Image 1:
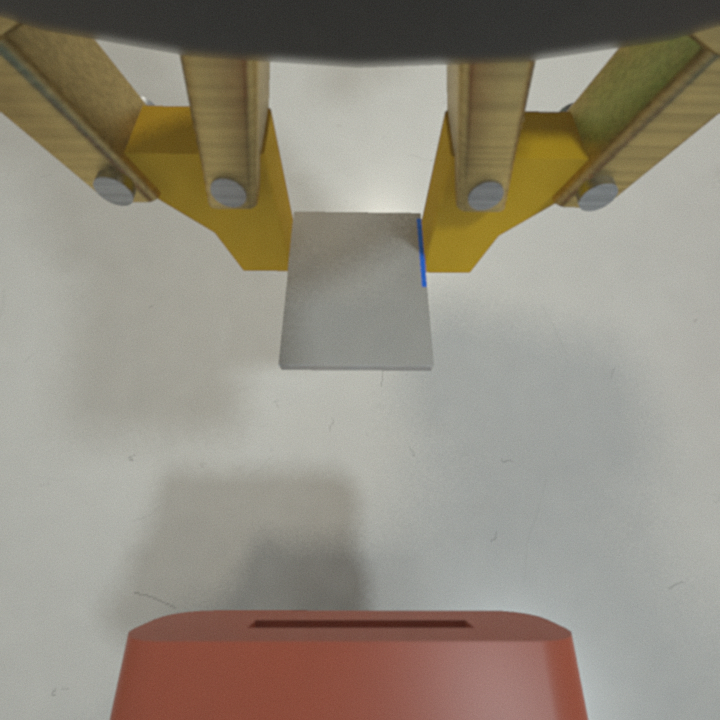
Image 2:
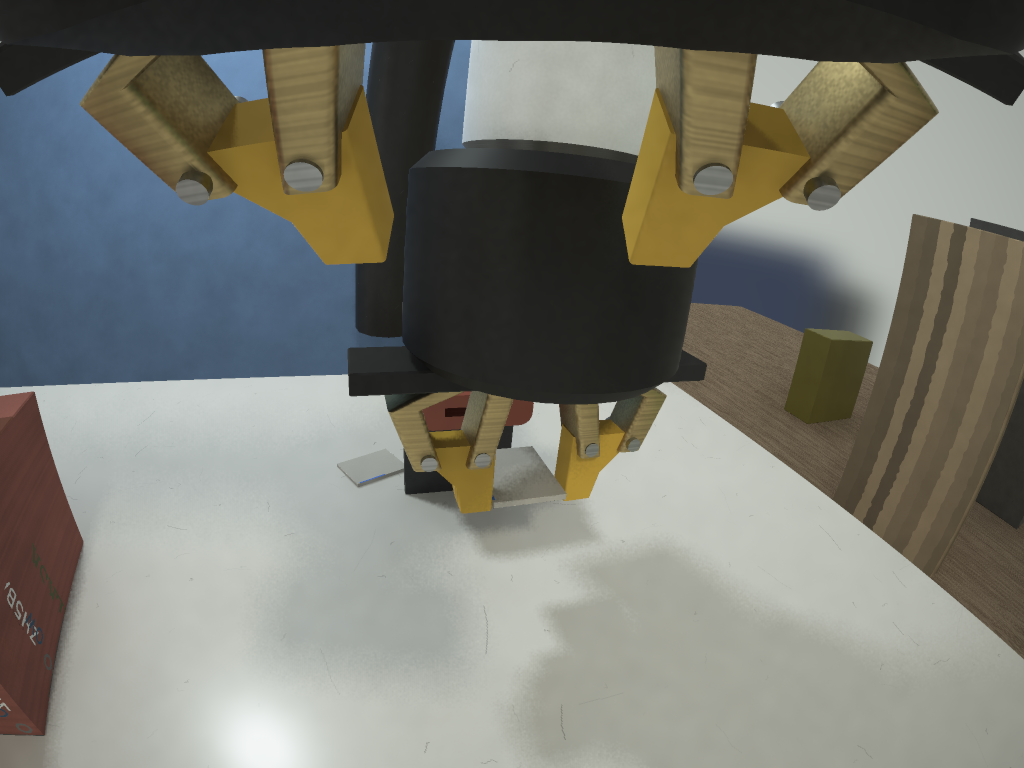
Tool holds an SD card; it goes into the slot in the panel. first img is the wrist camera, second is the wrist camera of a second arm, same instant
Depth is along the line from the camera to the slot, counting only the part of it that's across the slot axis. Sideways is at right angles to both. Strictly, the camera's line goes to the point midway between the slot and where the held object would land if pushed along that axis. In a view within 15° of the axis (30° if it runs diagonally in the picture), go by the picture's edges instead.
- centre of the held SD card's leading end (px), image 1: [356, 368]
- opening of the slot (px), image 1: [361, 623]
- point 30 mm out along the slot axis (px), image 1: [361, 386]
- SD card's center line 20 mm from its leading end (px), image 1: [357, 265]
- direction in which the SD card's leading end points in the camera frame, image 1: [0.00, 0.91, -0.41]
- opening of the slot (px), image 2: [475, 411]
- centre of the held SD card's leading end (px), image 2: [500, 451]
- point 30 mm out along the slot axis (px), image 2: [496, 446]
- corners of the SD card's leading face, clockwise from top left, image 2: [468, 451], [532, 445], [531, 450], [468, 456]
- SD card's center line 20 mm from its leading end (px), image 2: [518, 480]
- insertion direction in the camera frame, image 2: [-0.31, -0.38, 0.87]
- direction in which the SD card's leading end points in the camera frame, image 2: [-0.31, -0.38, 0.87]
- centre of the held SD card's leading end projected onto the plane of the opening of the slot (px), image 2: [477, 411]
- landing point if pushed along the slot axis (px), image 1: [354, 623]

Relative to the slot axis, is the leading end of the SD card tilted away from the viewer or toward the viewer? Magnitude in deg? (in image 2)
0 degrees

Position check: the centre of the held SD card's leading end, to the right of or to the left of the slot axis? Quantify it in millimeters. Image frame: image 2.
0 mm

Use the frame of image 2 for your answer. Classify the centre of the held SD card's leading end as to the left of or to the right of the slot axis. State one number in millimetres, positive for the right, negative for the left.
0

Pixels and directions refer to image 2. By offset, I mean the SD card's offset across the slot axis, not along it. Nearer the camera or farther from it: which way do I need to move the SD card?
Nearer the camera.

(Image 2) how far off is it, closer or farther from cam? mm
farther, 1 mm
